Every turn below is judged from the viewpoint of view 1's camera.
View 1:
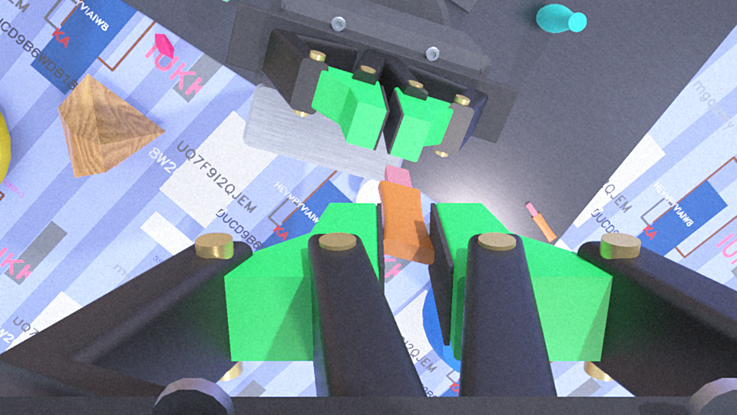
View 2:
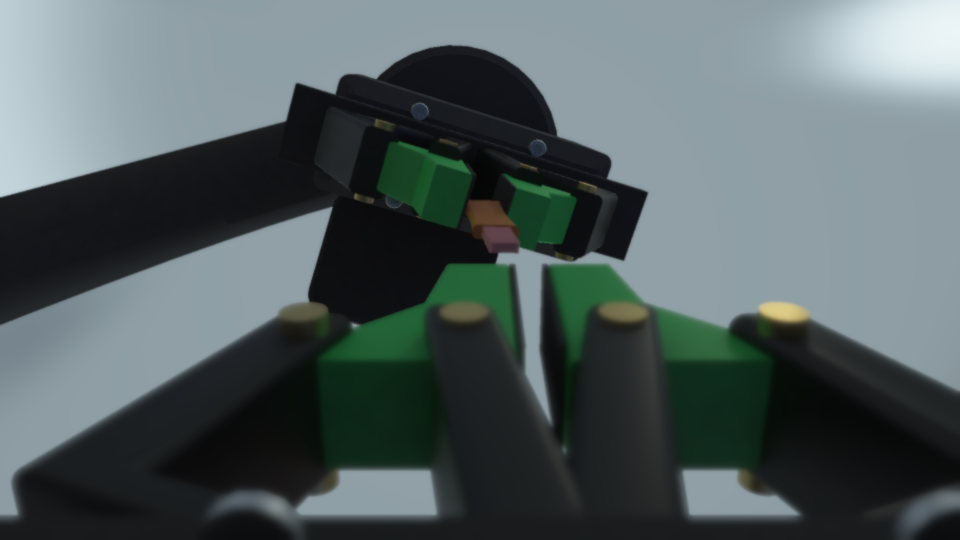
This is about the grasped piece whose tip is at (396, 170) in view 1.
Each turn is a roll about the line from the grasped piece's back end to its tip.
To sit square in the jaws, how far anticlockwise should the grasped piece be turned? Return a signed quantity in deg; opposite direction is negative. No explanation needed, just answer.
15
